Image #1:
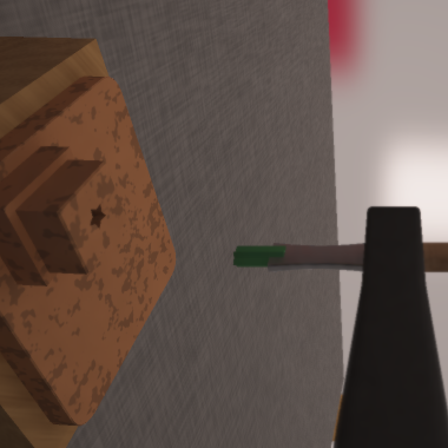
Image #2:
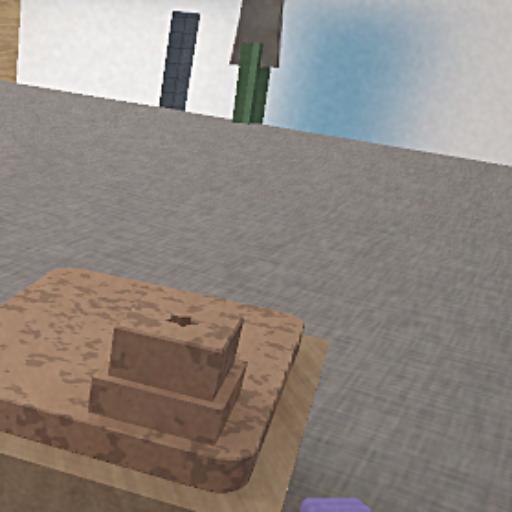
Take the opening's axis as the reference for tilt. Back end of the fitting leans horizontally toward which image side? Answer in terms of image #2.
Left
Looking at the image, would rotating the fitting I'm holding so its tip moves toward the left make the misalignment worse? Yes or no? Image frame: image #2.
No
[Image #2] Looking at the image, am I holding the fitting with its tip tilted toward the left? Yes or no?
No
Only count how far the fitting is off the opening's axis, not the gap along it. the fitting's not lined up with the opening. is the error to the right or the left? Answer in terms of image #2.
to the right
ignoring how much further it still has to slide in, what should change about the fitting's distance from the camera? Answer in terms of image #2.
make it closer
